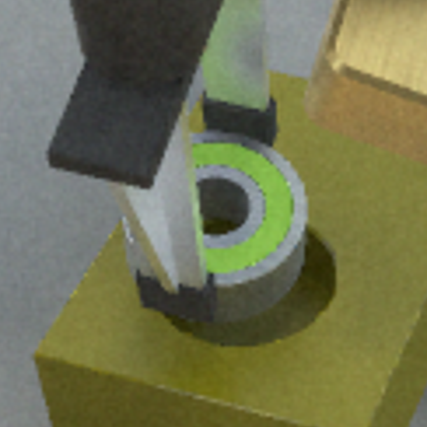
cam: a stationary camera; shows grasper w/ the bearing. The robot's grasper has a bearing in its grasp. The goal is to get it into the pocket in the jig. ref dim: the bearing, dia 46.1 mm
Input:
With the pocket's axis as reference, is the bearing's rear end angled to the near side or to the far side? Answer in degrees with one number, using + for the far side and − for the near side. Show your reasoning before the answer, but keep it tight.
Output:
If it were straight, the bearing would be seen about 44° from end-on
It's seen about 31° from end-on
Its rear end leans 44 - 31 = 13° to the near side, so its lower end points to the far side
Answer: -13

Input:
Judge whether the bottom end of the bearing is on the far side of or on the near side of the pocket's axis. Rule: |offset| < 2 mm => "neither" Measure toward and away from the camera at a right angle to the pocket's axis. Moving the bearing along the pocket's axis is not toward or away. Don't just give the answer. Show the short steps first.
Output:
Lower end at (215, 246), pocket at (246, 276)
Gap along the axis ≈ 5.6 mm
Pushed straight in, it lands at (217, 260)
Its miss has a component of 19.1 px to the far side
Scale that way ≈ 2.76 px/mm
Offset = 19.1 / 2.76 = 6.9 mm
Answer: far side

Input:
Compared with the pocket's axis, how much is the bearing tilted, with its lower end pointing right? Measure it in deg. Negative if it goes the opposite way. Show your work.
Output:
Lower end at (215, 246)
10 mm back along its center line: (215, 225)
If it were straight, that would be at (212, 218)
The difference has a component of 2.6 px right
At about 3.97 px/mm, that's 2.6 / 3.97 = 0.7 mm
Its rear end leans asin(0.7 / 10) = 4° that way, so its lower end points left
Answer: -4

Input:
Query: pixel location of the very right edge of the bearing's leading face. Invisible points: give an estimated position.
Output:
(304, 238)

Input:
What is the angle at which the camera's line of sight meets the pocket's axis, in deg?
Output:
43

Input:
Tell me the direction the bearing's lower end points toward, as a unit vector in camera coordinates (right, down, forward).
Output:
[-0.15, 0.50, 0.85]

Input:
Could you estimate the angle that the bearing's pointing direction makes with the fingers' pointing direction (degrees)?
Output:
4

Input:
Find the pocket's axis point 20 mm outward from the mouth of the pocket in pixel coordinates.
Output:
(239, 222)
